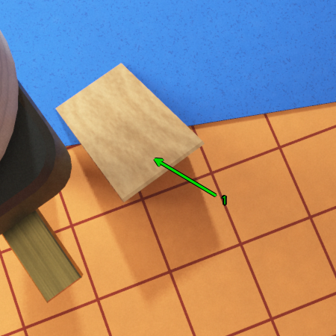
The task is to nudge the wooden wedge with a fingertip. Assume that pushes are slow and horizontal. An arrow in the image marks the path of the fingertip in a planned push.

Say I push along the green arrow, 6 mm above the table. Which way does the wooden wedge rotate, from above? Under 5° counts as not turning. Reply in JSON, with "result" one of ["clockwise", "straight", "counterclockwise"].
{"result": "straight"}
